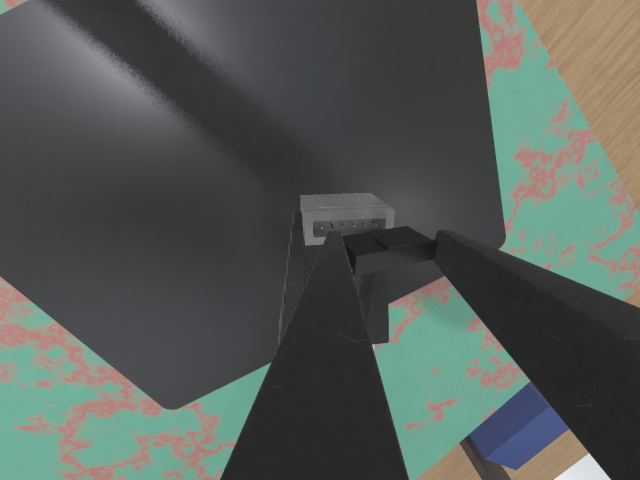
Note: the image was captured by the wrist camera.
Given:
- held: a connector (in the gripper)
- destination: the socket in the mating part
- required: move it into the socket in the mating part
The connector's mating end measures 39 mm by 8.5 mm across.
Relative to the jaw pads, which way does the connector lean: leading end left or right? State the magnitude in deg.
20 deg left
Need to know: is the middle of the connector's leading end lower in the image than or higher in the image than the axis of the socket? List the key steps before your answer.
Leading end at (373, 238), socket at (349, 227)
Gap along the axis ≈ 14.1 mm
Pushed straight in, it lands at (365, 228)
Its miss has a component of 1.8 px toward the bottom of the picture
Scale that way ≈ 1.76 px/mm
Offset = 1.8 / 1.76 = 1.0 mm
Final answer: Lower
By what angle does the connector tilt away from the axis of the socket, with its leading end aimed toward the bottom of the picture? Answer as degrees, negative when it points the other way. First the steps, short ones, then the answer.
Leading end at (373, 238)
20 mm back along its center line: (398, 257)
If it were straight, that would be at (388, 256)
The difference has a component of 1.9 px toward the bottom of the picture
At about 2.16 px/mm, that's 1.9 / 2.16 = 0.9 mm
Its rear end leans asin(0.9 / 20) = 3° that way, so its leading end points toward the top of the picture
Final answer: -3
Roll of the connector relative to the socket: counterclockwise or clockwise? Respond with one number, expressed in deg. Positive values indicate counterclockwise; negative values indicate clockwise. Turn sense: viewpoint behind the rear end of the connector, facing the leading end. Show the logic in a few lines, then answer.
Across its leading end, its midline runs from (372, 246) to (374, 230)
Matched to the socket, that would run from (372, 246) to (374, 230)
So it's rolled about 0°
Final answer: 0
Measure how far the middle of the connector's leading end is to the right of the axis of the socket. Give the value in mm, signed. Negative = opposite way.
8.4
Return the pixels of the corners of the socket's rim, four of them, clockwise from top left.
(312, 221), (386, 218), (384, 233), (313, 237)
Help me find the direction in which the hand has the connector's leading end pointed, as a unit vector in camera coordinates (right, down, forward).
[-0.35, -0.40, 0.85]
